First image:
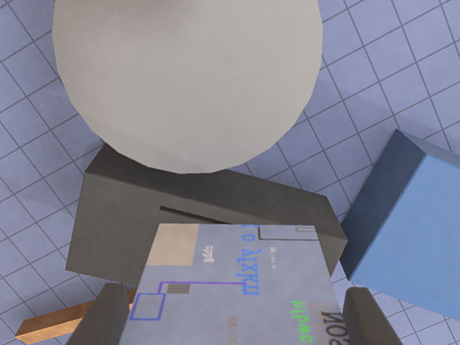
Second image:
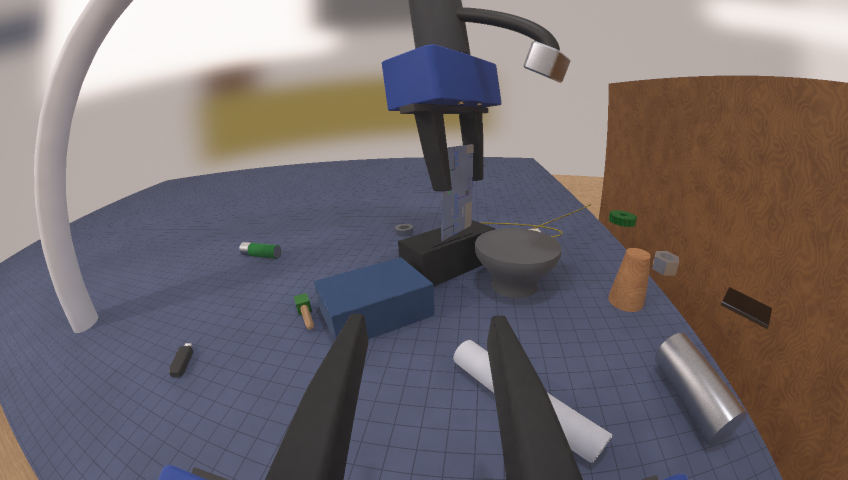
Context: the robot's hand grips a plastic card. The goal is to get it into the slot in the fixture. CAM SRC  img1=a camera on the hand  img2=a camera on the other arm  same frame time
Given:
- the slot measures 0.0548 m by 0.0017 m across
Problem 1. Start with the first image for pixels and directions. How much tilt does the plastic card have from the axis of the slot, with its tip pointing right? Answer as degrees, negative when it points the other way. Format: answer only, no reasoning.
2
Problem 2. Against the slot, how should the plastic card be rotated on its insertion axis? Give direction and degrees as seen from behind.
Clockwise 16°
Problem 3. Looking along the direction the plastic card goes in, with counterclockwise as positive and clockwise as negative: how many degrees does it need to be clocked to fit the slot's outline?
-16°
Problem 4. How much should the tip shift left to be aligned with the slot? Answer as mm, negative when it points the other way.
2
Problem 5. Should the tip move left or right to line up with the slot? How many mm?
2 mm left
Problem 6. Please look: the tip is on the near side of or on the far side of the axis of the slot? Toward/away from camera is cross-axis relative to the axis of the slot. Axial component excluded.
Near side
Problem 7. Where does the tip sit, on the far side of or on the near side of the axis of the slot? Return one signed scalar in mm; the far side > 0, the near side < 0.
-5
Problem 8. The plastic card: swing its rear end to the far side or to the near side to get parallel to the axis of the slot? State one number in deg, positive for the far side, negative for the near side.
1
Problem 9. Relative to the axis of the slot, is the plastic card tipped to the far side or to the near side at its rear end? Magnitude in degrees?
1 degree to the near side
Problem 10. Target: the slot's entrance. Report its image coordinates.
[231, 226]
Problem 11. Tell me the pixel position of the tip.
[236, 225]
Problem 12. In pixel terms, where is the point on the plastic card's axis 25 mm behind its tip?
[236, 264]
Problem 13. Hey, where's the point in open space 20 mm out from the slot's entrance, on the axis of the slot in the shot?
[232, 254]
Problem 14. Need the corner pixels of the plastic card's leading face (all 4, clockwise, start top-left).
[163, 223], [310, 225], [309, 227], [163, 225]
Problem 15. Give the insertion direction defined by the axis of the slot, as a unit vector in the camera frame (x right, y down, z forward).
[-0.01, -0.38, 0.93]
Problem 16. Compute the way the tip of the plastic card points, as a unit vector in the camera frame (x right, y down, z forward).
[0.02, -0.36, 0.93]
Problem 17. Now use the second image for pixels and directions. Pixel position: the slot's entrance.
[453, 239]
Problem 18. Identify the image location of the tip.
[457, 232]
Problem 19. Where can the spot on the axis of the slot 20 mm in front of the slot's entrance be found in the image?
[453, 221]
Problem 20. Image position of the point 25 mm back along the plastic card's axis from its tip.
[457, 208]
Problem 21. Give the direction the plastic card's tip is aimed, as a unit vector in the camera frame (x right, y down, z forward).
[0.01, 0.93, 0.37]
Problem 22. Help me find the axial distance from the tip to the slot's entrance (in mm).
9
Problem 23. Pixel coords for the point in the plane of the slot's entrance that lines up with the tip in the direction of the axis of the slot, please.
[457, 241]
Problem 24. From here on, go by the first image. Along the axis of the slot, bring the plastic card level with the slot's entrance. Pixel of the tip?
[236, 213]
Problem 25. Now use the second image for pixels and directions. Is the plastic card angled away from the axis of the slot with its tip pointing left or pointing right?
Left
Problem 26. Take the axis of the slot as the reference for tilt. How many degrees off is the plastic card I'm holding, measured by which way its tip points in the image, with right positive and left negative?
-2°
